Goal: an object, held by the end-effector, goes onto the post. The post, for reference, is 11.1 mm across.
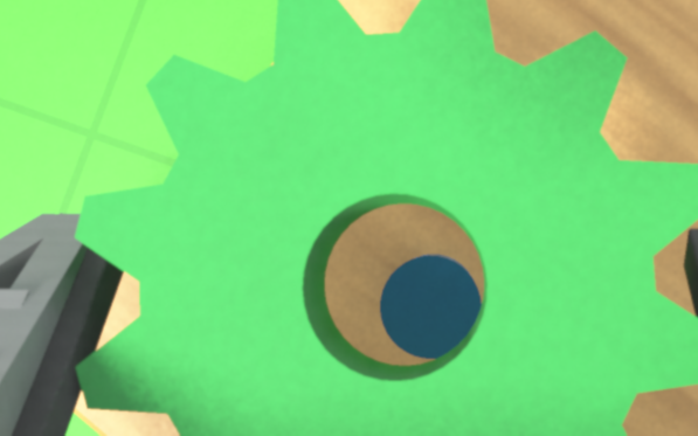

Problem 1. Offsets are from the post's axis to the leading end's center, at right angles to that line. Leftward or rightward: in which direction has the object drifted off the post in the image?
Leftward
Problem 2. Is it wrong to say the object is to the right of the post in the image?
Yes
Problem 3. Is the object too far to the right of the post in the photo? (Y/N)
N
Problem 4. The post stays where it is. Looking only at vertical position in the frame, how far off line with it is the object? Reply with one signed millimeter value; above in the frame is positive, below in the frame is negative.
+3.6 mm
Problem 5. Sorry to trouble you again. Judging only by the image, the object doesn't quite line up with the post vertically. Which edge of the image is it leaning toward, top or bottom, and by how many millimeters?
Top, 3.6 mm
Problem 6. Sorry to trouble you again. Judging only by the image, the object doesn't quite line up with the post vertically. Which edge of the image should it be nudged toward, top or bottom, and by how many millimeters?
Bottom, 3.6 mm
